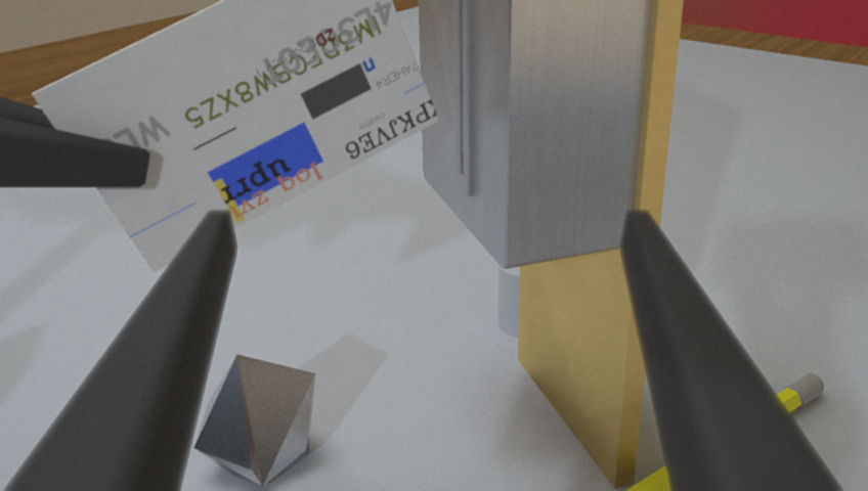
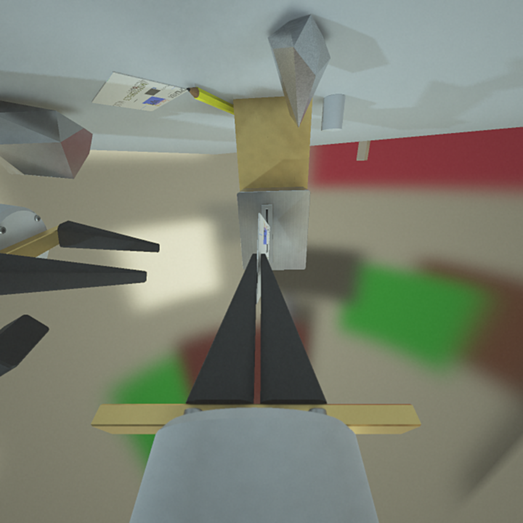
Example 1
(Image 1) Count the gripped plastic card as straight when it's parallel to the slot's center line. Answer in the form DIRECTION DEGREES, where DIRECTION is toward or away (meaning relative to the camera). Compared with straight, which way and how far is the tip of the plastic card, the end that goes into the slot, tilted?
toward 3

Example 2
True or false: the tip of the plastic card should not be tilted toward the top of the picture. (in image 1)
True

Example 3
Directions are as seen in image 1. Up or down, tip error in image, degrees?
Up 21°

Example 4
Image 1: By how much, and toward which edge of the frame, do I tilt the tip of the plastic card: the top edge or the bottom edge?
21° toward the bottom edge

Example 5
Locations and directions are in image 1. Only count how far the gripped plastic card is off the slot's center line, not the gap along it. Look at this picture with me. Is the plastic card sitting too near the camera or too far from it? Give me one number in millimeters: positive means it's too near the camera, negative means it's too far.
+3 mm

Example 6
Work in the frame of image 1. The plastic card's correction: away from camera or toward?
Away from the camera.

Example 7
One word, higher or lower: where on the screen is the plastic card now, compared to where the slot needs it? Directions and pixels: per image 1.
higher

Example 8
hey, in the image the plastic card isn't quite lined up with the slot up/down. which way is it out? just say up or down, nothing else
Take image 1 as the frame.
up
